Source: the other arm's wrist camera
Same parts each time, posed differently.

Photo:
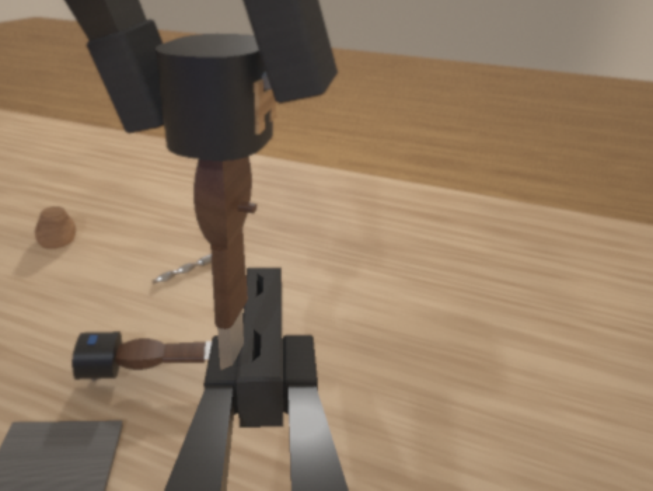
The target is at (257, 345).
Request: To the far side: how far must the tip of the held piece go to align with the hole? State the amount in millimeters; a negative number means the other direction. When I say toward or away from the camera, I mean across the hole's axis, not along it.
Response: 12.0
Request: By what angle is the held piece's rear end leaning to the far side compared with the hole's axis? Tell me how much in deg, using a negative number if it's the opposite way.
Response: 0.0
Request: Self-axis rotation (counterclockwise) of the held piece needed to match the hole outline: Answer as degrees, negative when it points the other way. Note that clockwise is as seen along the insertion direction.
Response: 18.4
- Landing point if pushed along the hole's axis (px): (236, 383)

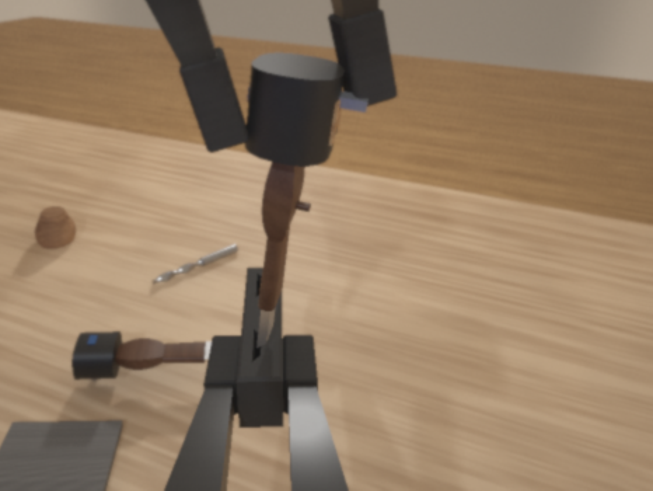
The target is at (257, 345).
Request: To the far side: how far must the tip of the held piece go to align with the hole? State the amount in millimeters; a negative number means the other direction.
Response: -0.6
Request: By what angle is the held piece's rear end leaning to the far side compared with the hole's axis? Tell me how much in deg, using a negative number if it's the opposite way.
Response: -0.6
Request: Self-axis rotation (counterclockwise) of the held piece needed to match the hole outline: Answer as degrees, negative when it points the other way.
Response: 14.3
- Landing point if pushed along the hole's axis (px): (266, 342)

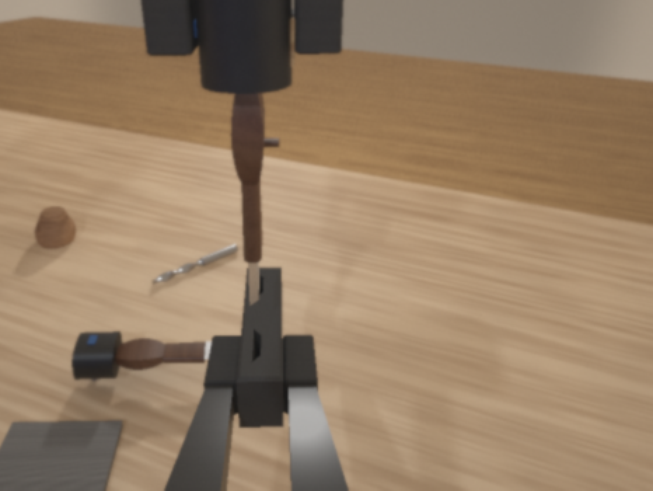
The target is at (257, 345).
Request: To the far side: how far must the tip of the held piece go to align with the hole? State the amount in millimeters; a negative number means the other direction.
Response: 0.0
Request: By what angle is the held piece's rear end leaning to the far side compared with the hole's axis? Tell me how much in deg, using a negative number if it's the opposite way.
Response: 0.0
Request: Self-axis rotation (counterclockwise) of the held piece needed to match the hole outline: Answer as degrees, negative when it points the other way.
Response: 0.0
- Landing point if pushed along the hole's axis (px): (257, 345)

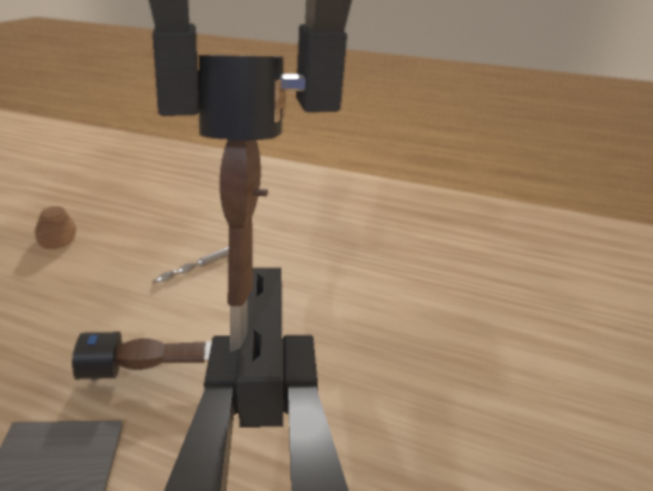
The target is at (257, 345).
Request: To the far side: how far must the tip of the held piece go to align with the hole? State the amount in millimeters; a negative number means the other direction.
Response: 1.7
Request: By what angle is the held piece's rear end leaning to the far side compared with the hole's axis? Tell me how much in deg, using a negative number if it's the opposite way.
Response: 12.1
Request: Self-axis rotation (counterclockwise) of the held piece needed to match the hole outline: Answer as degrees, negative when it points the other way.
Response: 11.8
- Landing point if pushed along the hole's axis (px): (240, 351)

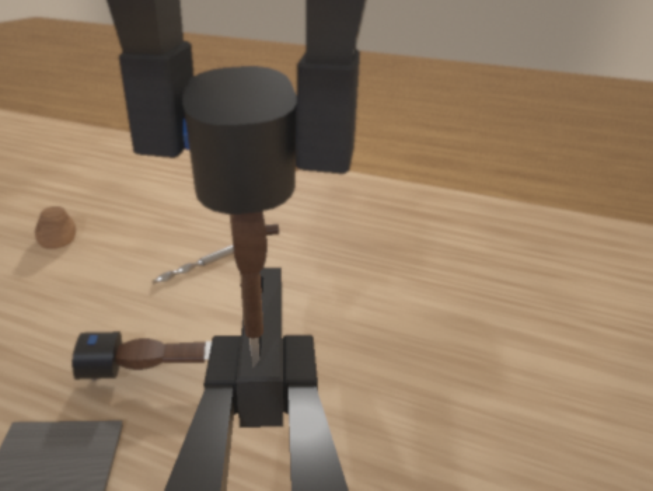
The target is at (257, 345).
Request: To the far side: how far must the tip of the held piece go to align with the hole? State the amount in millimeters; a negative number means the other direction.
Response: 5.8
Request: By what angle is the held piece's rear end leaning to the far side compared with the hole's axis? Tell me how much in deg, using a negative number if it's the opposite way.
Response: -11.5
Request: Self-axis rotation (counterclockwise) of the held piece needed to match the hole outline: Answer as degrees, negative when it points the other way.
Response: -8.7
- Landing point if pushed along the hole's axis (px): (254, 361)

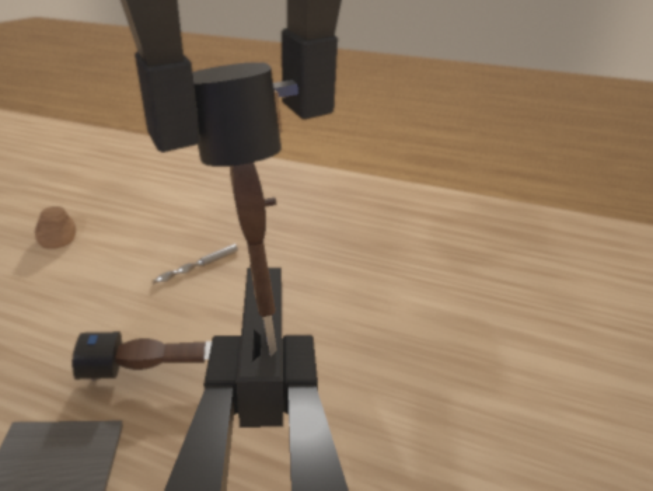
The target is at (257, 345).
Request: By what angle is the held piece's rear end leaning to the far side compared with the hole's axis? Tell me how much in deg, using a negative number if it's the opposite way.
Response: 4.6
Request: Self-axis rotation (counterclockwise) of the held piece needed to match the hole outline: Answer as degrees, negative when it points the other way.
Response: -9.6
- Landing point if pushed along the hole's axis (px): (271, 344)

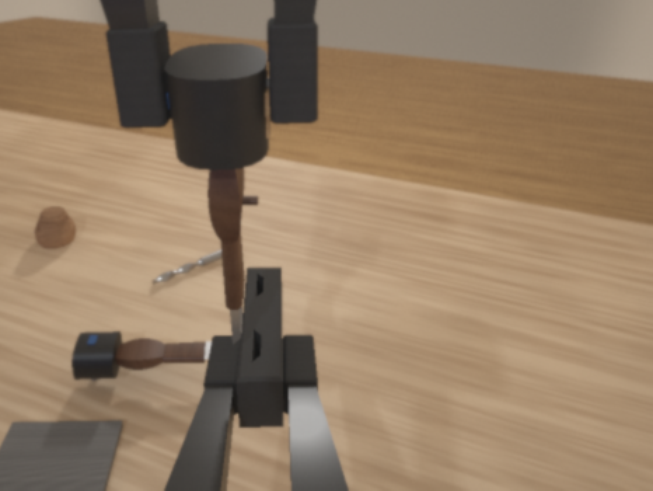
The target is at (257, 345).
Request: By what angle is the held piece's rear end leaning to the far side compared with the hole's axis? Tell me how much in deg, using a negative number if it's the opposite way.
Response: -6.2
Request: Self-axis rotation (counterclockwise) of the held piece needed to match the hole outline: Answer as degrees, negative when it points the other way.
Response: 0.0
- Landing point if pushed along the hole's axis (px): (239, 345)

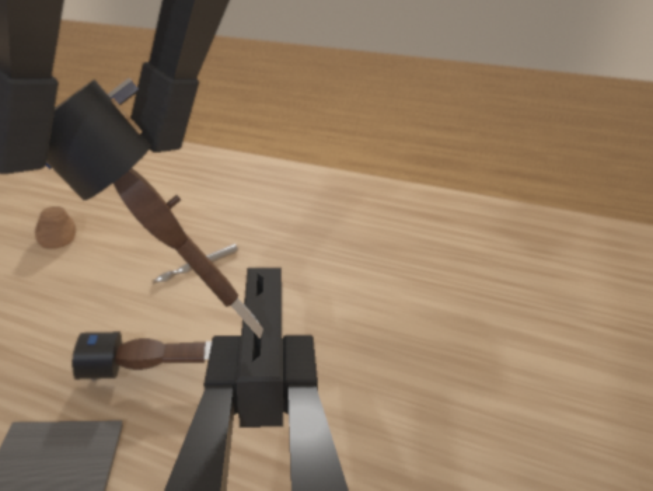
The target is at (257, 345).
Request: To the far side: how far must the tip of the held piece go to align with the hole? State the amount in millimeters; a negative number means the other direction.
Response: -0.1
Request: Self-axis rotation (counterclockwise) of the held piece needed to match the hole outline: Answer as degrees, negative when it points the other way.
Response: -25.2
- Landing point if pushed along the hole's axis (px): (257, 344)
